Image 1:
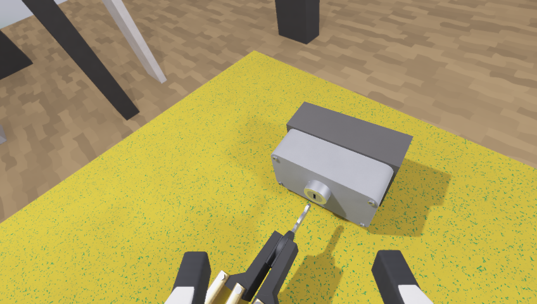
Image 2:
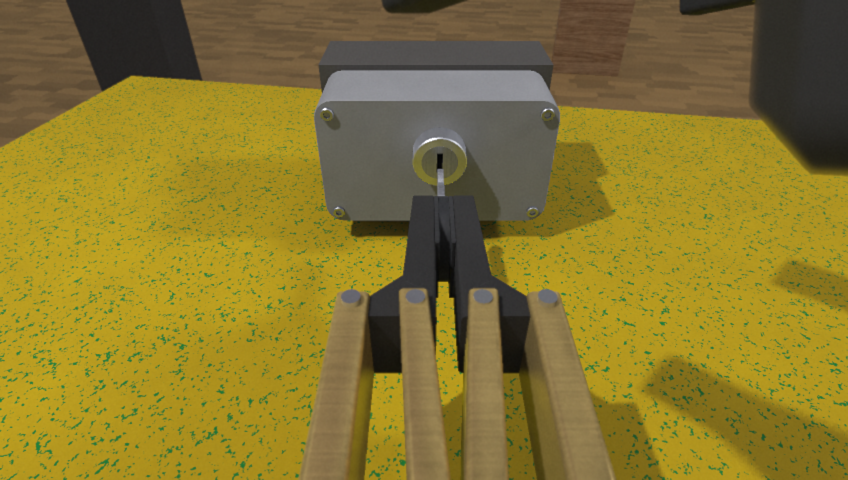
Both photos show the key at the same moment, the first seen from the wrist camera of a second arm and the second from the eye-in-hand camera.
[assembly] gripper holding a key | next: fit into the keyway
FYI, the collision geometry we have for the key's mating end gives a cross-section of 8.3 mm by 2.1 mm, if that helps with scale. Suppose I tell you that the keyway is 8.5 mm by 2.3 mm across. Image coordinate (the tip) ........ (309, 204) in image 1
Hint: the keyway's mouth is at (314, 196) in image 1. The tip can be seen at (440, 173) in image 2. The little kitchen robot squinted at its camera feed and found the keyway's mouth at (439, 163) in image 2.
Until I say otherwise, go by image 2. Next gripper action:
It's lined up and straight, so guide it straight in.
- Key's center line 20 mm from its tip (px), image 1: (297, 224)
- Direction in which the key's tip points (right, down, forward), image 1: [0.56, -0.71, 0.43]
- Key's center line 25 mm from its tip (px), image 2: (441, 210)
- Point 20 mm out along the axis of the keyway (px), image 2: (441, 190)
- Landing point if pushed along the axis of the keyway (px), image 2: (439, 162)
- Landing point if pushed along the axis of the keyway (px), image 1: (314, 196)
